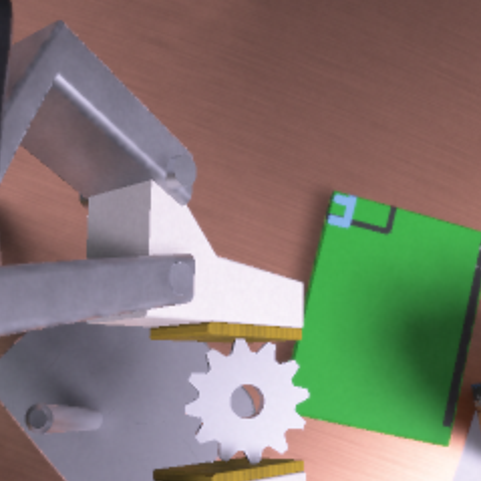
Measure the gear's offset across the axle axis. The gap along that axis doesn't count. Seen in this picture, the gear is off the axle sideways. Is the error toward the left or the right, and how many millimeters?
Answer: Toward the right, 37 mm

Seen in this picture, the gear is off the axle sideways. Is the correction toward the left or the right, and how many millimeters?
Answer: Toward the left, 37 mm

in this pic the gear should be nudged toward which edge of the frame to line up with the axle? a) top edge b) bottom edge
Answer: b
